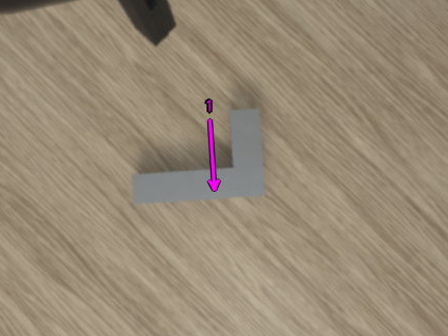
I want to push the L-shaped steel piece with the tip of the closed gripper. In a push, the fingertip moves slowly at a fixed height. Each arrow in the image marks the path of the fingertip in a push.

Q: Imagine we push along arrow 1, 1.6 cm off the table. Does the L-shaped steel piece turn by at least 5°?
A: No
